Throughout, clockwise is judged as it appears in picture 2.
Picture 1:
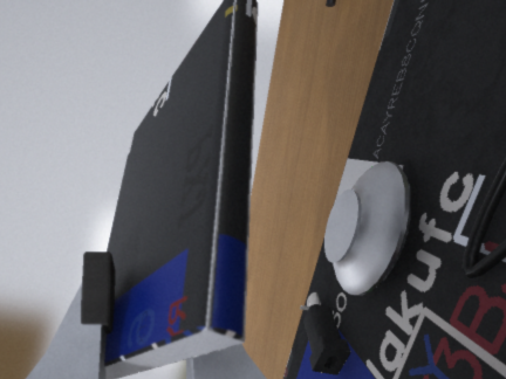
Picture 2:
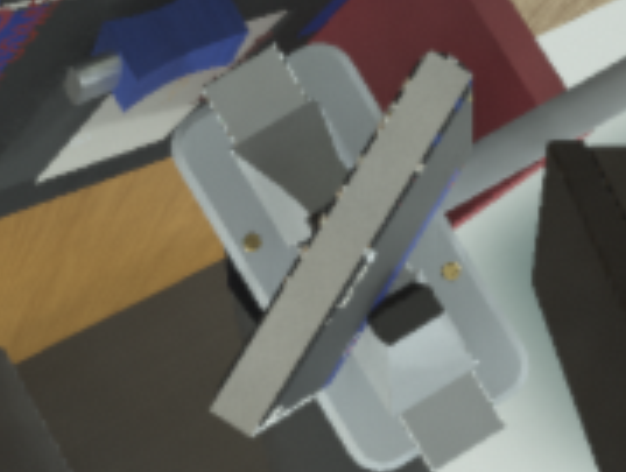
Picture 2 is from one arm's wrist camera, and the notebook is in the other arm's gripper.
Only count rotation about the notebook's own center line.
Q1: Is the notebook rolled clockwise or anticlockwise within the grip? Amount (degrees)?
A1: Anticlockwise, 27.6°
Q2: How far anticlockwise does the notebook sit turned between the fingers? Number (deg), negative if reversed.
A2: 27.6
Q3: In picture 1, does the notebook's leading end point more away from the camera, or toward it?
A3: Away
